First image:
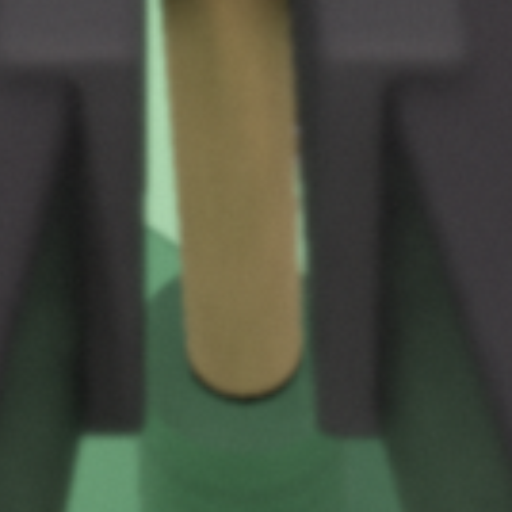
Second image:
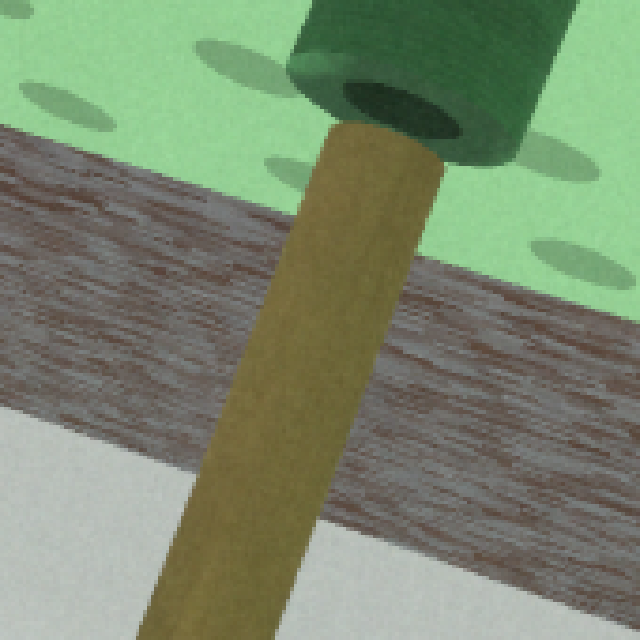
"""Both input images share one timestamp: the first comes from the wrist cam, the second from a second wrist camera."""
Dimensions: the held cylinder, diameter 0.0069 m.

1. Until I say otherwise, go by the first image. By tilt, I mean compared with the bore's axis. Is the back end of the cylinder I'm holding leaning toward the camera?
Yes.

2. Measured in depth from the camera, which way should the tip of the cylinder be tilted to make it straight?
Toward the camera

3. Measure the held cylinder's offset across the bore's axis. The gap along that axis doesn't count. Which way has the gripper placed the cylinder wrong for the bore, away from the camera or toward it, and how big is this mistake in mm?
Toward the camera, 1.0 mm.

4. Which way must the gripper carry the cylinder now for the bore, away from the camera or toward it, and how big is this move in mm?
Away from the camera, 1.0 mm.
